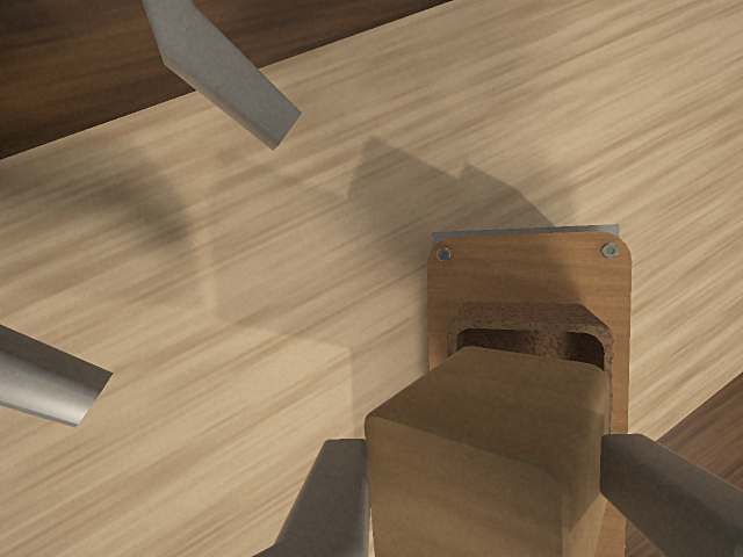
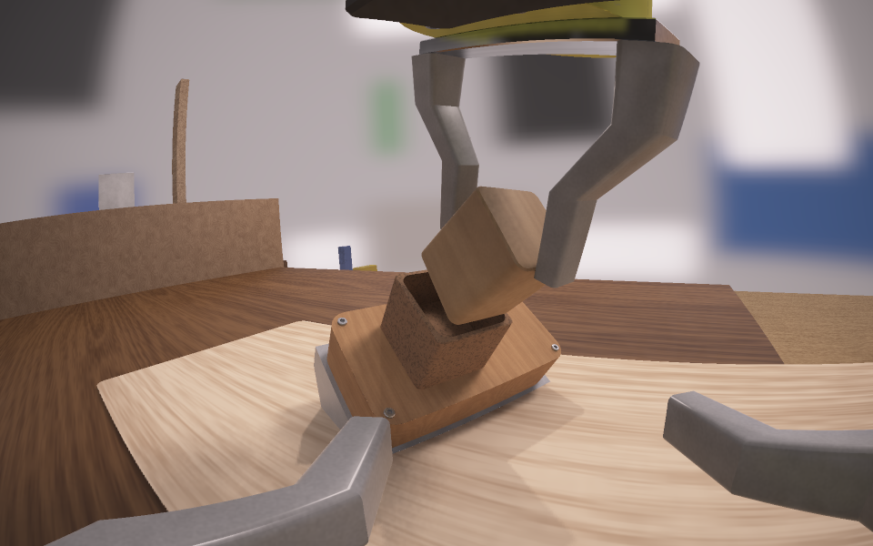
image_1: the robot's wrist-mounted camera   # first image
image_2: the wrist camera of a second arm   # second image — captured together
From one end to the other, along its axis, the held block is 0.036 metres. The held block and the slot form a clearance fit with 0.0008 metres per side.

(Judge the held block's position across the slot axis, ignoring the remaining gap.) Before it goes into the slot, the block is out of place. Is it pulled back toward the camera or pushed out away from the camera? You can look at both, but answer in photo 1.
Pushed out
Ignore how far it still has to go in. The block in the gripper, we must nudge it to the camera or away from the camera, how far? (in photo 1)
To the camera, 2.0 mm.
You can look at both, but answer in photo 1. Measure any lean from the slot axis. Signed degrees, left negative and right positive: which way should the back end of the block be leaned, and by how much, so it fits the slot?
+19°
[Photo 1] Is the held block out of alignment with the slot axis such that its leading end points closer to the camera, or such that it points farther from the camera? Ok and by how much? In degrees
Closer, 2°
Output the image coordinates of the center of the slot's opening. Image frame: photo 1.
(524, 397)
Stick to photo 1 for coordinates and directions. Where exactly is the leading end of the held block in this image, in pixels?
(526, 420)
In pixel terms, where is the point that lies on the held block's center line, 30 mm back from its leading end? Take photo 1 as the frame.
(468, 506)
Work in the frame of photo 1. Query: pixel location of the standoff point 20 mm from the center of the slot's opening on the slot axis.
(529, 439)
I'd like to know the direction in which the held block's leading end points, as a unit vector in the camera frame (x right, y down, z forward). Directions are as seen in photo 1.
[0.61, -0.16, 0.78]
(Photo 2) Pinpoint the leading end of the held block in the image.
(466, 282)
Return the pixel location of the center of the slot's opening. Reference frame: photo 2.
(454, 298)
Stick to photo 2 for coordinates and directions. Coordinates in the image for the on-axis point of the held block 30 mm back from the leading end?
(516, 236)
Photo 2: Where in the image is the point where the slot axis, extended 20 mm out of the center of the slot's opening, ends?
(473, 258)
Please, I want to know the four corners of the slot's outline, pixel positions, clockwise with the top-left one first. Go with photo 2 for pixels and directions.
(399, 276), (464, 266), (509, 319), (442, 339)
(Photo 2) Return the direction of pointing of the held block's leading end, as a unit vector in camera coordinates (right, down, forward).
[-0.50, 0.51, 0.70]
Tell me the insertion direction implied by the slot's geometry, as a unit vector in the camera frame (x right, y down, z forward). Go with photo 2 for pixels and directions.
[-0.30, 0.75, 0.59]
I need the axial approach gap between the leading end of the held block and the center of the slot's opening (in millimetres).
7.8 mm
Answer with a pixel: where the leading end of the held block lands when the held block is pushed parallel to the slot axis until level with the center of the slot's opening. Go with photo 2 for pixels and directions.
(459, 297)
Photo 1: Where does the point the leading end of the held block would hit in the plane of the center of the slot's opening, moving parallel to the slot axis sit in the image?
(524, 406)
